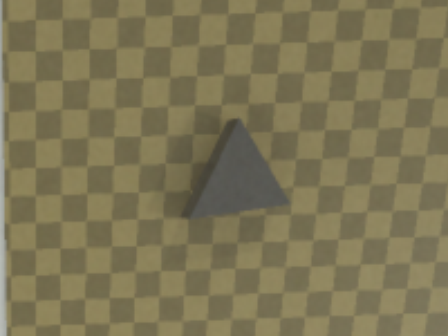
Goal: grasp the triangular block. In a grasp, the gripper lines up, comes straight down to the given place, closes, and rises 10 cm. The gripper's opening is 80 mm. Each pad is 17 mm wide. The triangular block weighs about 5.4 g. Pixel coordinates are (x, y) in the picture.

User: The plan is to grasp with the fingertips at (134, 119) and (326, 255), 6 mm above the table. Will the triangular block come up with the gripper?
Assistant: Yes
